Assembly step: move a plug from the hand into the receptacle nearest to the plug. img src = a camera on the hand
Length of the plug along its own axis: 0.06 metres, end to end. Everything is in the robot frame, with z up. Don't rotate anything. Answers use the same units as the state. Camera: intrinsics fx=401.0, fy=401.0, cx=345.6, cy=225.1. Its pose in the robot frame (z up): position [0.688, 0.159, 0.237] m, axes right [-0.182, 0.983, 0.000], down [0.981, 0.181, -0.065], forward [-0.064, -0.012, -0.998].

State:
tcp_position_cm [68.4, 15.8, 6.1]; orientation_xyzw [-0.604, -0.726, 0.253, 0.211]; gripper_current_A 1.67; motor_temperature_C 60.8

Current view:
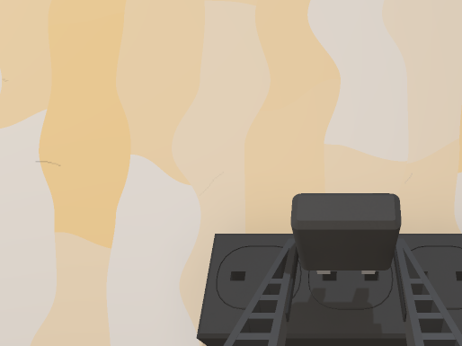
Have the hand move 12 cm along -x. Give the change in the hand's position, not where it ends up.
[-12.0, 0.0, 0.0]
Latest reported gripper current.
1.67 A
